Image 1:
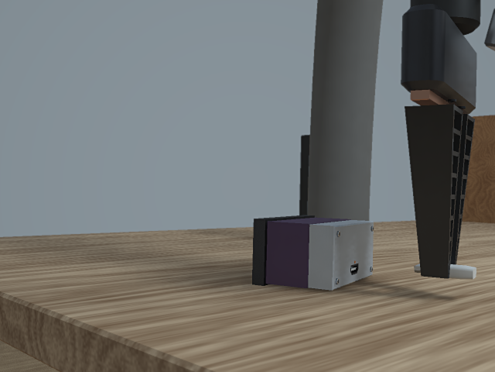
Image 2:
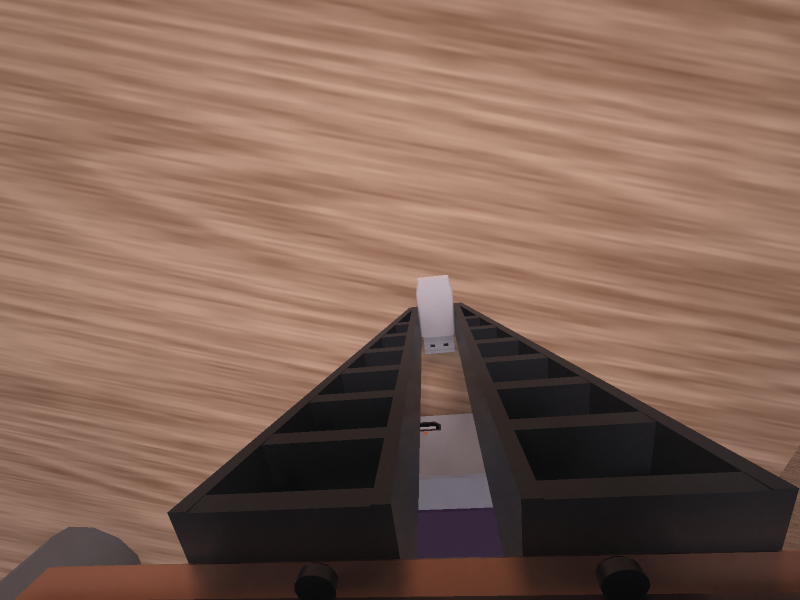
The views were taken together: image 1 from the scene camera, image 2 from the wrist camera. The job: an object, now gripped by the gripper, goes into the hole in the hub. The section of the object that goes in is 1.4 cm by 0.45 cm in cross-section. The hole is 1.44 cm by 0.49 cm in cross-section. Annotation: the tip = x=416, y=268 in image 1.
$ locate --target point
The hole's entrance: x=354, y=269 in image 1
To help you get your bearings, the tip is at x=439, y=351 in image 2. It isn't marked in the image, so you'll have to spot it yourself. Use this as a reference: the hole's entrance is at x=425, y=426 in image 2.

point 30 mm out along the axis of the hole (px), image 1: x=395, y=273
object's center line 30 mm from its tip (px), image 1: x=464, y=272
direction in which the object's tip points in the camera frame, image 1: [-0.87, -0.02, 0.49]
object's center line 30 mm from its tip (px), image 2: x=434, y=291
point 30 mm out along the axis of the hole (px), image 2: x=419, y=377
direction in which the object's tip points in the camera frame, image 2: [0.12, 0.96, 0.26]
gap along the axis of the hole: 46.8 mm
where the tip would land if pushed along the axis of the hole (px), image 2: x=448, y=433
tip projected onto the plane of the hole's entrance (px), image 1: x=349, y=262
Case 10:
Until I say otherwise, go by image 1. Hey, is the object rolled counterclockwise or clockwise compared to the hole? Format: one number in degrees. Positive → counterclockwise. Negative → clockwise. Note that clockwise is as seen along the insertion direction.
0
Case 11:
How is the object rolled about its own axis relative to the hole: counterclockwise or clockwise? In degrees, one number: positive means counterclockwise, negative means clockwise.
0
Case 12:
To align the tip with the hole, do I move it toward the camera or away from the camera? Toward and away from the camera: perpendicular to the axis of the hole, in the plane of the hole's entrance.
away
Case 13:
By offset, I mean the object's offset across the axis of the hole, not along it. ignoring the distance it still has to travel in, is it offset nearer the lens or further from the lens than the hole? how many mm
nearer the lens, 12.5 mm
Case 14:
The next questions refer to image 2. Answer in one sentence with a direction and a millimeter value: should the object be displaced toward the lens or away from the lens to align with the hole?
It should be displaced 6.7 mm away from the lens.
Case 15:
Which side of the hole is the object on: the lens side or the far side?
the lens side
